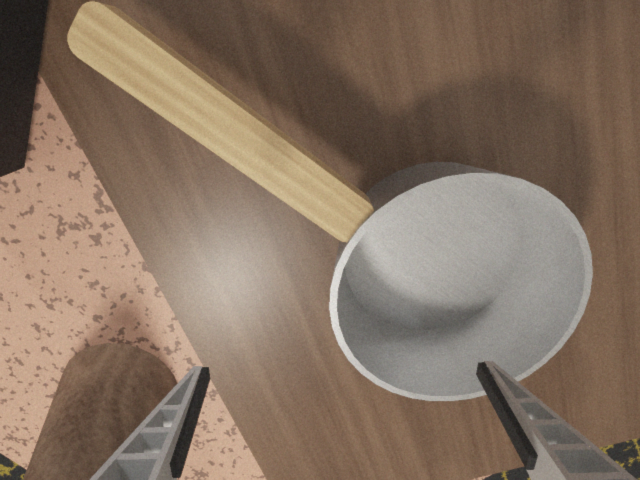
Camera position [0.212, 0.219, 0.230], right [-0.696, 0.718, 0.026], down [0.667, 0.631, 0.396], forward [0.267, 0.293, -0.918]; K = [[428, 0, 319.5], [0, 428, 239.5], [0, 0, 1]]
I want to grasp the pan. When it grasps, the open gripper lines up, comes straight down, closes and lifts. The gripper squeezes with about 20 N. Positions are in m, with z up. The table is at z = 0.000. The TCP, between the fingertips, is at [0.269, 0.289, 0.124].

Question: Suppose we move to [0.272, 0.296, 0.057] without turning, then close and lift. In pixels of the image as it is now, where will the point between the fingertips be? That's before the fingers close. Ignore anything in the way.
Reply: [339, 282]

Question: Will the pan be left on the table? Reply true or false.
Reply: true

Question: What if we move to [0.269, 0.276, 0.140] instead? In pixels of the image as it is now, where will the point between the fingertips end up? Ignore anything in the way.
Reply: [315, 386]

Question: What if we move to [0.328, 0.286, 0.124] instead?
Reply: [217, 463]

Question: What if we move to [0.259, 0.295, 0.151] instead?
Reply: [399, 432]

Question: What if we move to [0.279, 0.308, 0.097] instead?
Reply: [355, 364]

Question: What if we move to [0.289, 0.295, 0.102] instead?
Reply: [314, 369]

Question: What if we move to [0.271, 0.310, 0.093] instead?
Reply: [373, 348]

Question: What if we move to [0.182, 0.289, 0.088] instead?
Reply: [521, 145]

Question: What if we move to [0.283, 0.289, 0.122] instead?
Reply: [314, 390]
